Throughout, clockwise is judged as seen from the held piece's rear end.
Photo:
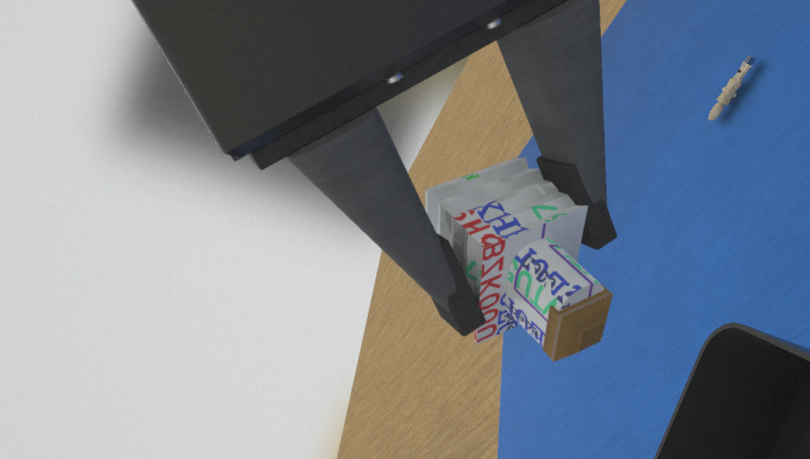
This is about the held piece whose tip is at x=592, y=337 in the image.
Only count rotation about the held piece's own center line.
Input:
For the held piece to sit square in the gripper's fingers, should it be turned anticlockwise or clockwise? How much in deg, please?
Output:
15° clockwise
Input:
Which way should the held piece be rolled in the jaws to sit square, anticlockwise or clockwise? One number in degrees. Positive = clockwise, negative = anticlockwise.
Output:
+15
